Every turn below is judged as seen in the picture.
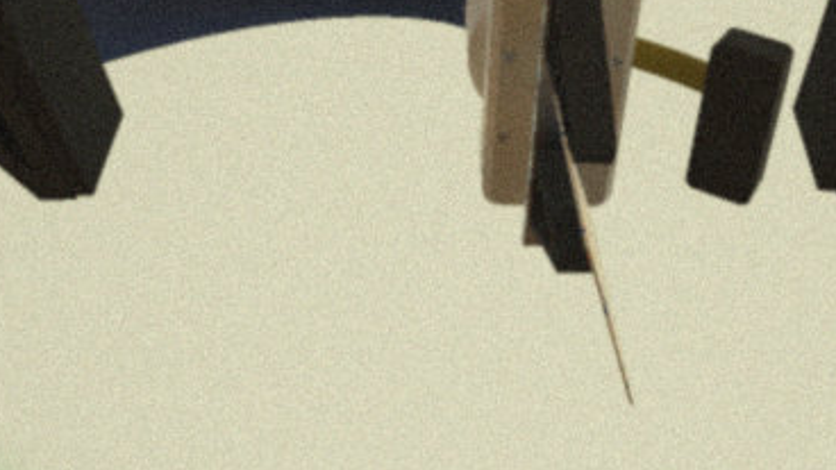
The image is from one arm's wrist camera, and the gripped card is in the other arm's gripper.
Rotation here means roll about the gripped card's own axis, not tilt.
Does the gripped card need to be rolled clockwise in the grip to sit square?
yes
